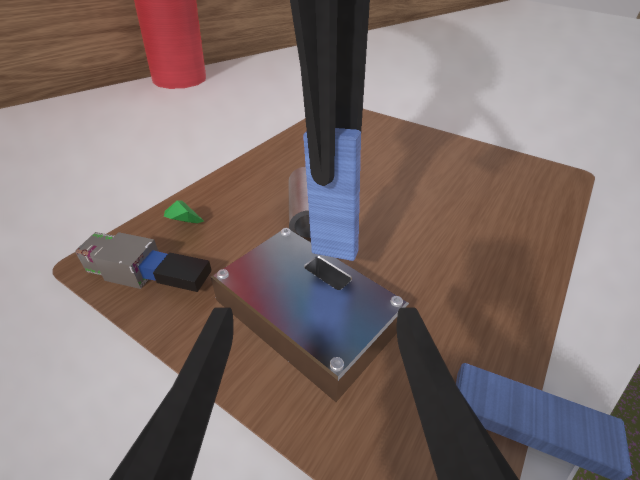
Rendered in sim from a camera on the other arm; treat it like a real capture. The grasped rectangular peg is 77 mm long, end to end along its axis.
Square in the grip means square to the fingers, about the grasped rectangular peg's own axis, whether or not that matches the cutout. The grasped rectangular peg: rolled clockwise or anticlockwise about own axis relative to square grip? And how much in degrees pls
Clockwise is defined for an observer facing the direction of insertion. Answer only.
22.4° anticlockwise
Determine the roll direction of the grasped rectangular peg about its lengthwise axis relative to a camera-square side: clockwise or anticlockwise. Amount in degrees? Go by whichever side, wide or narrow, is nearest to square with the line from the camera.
18.2° clockwise
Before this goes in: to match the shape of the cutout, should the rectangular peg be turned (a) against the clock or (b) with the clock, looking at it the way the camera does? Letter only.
b
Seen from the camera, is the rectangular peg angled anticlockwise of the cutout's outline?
Yes
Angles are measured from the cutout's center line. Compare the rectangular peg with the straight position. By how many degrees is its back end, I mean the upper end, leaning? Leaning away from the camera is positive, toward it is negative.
+3.8°
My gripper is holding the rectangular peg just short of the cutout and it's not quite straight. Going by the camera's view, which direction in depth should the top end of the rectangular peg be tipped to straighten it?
Toward the camera
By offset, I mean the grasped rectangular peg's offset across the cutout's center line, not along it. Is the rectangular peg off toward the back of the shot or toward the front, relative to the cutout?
Toward the back
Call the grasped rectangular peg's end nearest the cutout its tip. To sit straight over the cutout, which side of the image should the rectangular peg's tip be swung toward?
Left
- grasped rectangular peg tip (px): [335, 252]
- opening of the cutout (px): [327, 272]
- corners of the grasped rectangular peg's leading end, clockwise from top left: [318, 244], [356, 251], [352, 260], [313, 253]
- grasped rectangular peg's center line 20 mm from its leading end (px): [334, 226]
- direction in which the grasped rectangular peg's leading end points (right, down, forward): [0.04, 0.79, 0.61]
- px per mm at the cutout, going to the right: 1.6
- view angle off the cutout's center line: 43.8°
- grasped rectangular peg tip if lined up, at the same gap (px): [328, 257]
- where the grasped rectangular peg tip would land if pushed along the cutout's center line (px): [334, 267]
